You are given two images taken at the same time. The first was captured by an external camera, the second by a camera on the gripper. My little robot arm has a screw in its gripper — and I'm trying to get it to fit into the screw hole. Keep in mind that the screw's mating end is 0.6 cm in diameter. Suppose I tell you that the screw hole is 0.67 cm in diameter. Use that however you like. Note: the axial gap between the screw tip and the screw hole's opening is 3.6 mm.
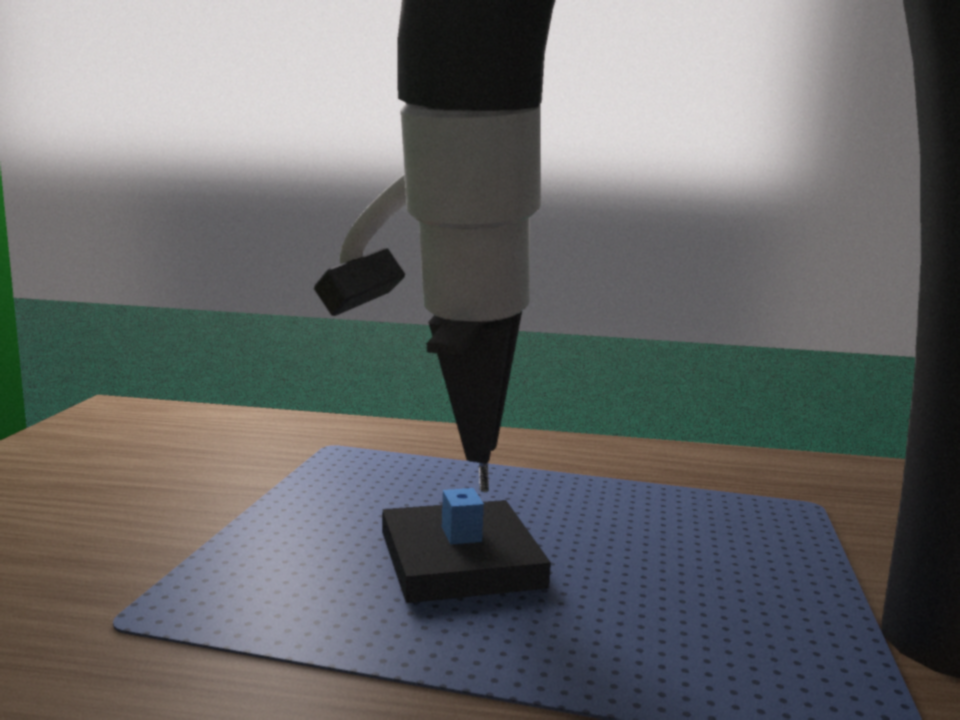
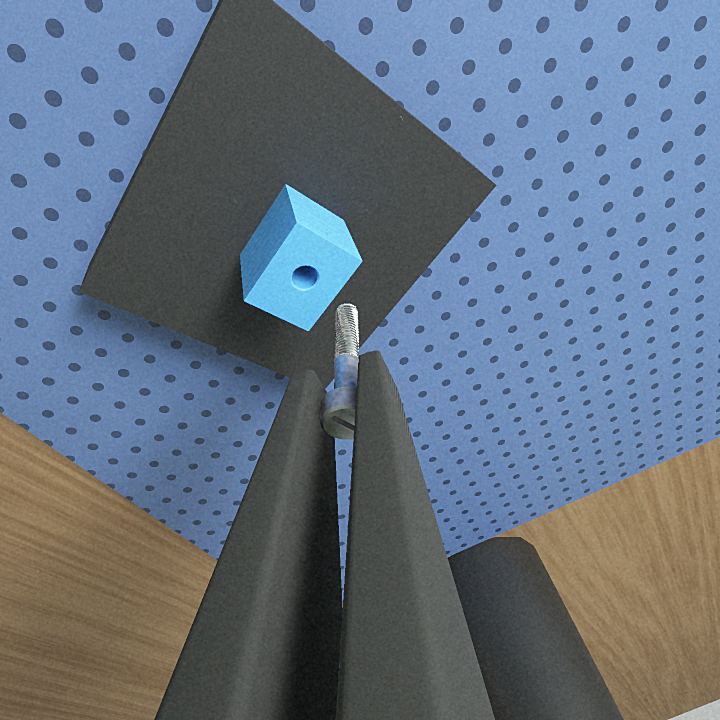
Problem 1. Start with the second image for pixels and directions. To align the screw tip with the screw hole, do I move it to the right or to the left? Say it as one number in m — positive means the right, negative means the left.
-0.0078
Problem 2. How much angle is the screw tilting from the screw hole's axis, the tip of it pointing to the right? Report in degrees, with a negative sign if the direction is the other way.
+12
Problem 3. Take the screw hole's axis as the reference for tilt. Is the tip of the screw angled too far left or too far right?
Too far right
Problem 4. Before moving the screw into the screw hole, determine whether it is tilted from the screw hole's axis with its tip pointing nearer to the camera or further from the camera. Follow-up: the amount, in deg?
1° nearer
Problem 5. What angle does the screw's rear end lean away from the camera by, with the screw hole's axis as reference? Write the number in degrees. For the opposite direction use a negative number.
+1
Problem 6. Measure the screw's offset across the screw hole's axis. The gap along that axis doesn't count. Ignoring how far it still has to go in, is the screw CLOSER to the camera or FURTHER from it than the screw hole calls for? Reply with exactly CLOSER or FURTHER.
FURTHER
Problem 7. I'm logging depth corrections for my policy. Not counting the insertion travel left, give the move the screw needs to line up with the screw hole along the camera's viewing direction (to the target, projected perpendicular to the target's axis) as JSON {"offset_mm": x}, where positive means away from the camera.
{"offset_mm": -11.4}
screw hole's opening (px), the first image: (462, 496)
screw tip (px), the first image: (484, 490)
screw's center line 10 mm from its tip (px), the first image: (484, 476)
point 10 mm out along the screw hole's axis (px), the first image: (463, 481)
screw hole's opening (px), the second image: (304, 278)
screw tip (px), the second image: (346, 311)
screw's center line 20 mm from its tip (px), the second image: (346, 363)
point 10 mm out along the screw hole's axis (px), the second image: (310, 298)
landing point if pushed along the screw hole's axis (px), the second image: (344, 304)
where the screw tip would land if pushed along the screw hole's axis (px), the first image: (484, 495)
